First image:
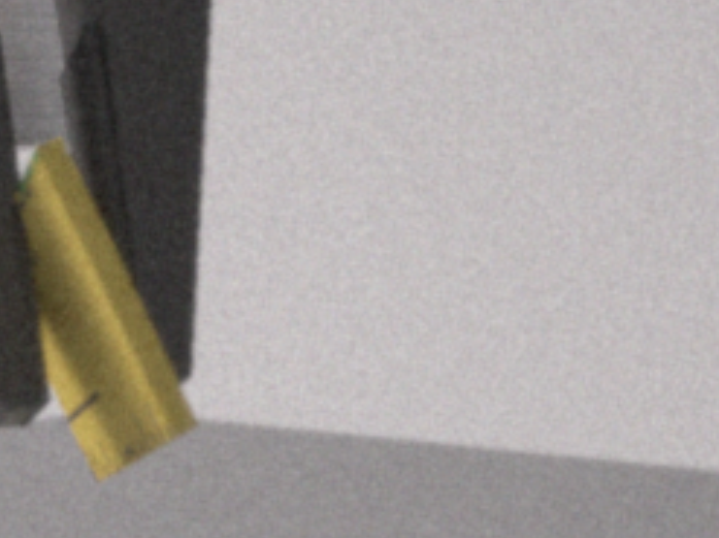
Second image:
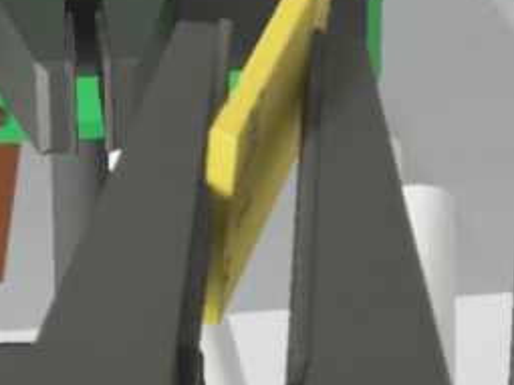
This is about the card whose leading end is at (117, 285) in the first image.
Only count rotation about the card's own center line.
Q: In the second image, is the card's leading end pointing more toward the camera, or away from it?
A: away
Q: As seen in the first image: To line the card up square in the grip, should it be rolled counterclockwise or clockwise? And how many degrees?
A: 18 deg clockwise
